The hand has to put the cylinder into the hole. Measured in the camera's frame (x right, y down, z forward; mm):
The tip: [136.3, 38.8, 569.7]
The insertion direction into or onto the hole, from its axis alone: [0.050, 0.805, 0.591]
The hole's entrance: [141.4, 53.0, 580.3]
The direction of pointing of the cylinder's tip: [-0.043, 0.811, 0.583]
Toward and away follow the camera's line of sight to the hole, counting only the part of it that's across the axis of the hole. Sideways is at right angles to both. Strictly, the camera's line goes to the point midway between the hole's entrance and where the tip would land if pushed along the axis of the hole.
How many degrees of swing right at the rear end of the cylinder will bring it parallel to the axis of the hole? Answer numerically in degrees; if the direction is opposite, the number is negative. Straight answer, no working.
-5

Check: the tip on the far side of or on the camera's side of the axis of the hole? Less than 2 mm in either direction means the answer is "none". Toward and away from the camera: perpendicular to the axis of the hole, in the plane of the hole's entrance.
none

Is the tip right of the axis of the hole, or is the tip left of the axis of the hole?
Left

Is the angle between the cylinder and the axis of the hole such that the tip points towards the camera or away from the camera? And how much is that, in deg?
Towards, 2°
